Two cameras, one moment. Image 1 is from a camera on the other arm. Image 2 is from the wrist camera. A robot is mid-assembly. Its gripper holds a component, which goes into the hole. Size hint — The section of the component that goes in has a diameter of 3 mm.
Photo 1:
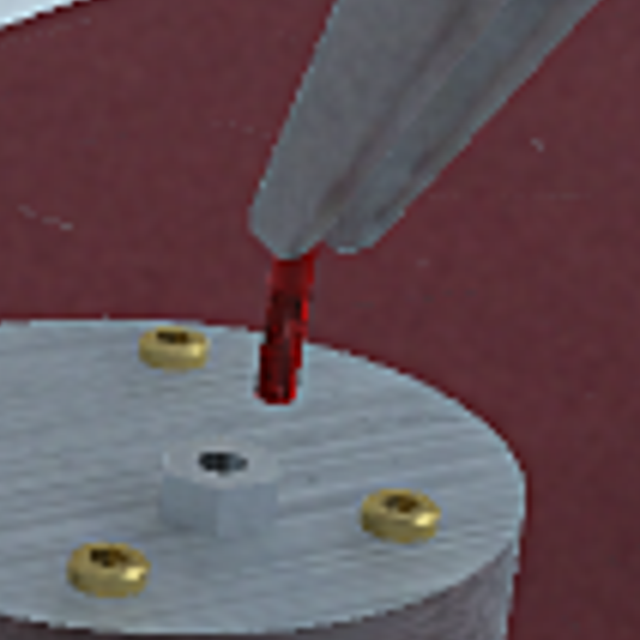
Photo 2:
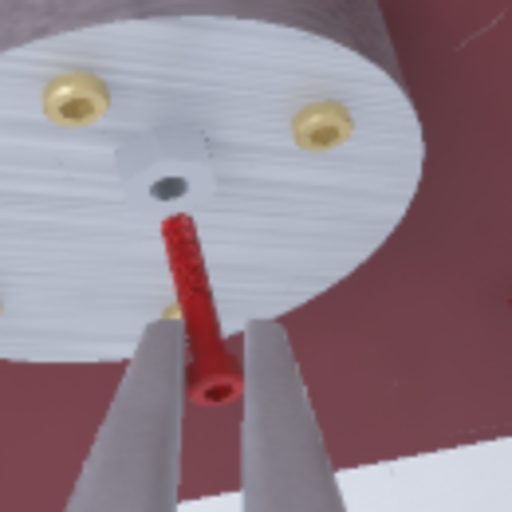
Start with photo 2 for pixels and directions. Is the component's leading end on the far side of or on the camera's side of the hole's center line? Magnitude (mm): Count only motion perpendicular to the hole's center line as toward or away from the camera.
camera's side, 4 mm
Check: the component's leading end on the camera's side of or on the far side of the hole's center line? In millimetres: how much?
camera's side, 4 mm
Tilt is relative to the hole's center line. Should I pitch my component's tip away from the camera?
No.
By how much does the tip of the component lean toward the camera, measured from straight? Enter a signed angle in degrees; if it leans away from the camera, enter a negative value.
-2.7°
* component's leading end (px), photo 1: (275, 396)
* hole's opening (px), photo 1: (221, 462)
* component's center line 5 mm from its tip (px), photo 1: (284, 330)
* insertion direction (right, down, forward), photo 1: [0.00, 0.86, 0.52]
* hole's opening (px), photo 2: (169, 188)
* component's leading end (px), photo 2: (176, 223)
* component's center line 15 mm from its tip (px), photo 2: (214, 374)
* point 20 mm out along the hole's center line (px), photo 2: (211, 387)
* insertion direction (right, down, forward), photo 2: [-0.19, -0.80, 0.57]
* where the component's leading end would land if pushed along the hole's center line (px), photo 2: (164, 164)
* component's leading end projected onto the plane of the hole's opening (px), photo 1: (266, 476)
